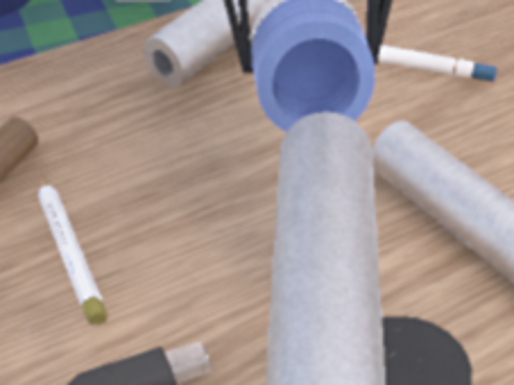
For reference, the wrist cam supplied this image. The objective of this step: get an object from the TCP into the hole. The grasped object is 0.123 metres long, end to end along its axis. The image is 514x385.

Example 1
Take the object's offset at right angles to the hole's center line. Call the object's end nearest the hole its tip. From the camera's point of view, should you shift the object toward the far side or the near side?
The near side

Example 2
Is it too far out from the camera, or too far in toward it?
Too far out from the camera, 4 mm.

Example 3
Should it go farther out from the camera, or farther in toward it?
Farther in toward the camera, 4 mm.

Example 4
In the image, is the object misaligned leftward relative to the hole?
Yes

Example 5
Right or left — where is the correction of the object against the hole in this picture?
Right

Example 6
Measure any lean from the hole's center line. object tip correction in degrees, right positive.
-8.6

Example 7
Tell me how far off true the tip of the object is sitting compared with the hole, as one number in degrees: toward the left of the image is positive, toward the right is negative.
-8.6°
